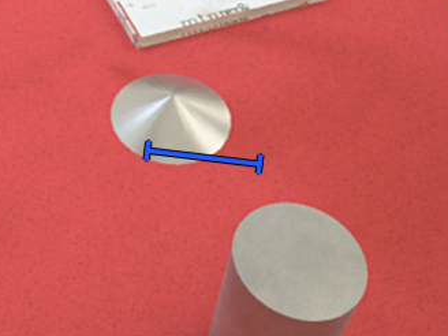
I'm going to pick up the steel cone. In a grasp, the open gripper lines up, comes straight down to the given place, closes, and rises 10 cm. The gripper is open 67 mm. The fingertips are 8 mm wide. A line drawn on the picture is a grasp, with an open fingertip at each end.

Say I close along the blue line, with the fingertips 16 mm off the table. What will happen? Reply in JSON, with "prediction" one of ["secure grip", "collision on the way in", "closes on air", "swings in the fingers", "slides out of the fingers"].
{"prediction": "closes on air"}
